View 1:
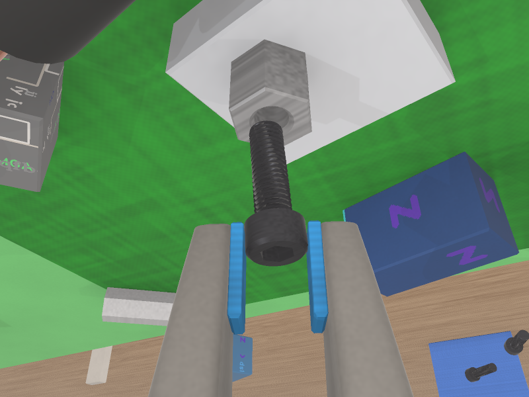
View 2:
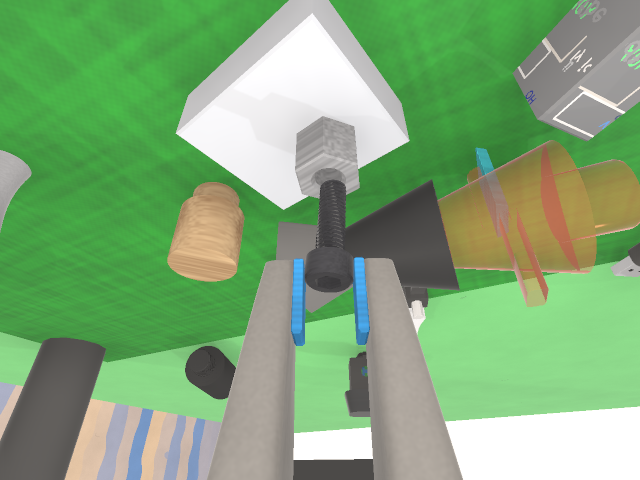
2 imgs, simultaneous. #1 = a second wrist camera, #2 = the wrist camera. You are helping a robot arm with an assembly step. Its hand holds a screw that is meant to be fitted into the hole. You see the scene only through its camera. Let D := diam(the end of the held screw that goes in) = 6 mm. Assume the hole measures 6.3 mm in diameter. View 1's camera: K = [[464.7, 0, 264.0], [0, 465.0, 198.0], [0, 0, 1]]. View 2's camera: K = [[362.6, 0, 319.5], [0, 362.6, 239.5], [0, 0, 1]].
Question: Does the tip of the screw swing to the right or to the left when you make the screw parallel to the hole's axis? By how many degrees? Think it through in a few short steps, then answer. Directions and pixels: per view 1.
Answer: Tip at (265, 131)
20 mm back along its center line: (275, 230)
If it were straight, that would be at (266, 230)
The difference has a component of 8.5 px to the right
At about 6.64 px/mm, that's 8.5 / 6.64 = 1.3 mm
Its back end leans asin(1.3 / 20) = 4° that way, so its tip points to the left
Answer: 4° right
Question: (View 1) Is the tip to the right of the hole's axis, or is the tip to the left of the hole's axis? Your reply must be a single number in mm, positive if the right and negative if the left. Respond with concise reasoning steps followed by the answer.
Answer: Tip at (265, 131), hole at (271, 122)
Gap along the axis ≈ 2.2 mm
Pushed straight in, it lands at (265, 122)
Its miss has a component of 6.0 px to the left
Scale that way ≈ 5.64 px/mm
Offset = 6.0 / 5.64 = 1.1 mm
Answer: -1.1
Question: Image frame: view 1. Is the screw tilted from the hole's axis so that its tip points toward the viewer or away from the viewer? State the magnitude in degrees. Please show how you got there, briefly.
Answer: If it were straight, the screw would be seen about 48° from end-on
It's seen about 48° from end-on
Its back end leans 48 - 48 = 0°
Answer: 0°
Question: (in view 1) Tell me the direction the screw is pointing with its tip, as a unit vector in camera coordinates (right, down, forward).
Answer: [-0.07, -0.83, 0.55]
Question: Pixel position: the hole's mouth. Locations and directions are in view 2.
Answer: (328, 180)
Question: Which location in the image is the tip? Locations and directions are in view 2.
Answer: (333, 188)
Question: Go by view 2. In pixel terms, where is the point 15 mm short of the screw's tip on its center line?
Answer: (330, 243)
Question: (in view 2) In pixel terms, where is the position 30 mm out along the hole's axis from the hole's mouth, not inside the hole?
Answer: (331, 302)
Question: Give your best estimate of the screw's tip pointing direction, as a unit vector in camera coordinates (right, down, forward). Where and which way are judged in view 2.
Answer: [0.06, -0.82, 0.57]
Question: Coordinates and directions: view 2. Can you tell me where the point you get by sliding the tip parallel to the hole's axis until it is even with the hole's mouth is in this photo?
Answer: (333, 180)
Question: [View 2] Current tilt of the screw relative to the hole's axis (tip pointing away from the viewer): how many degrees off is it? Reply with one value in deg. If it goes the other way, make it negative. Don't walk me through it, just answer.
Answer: 1
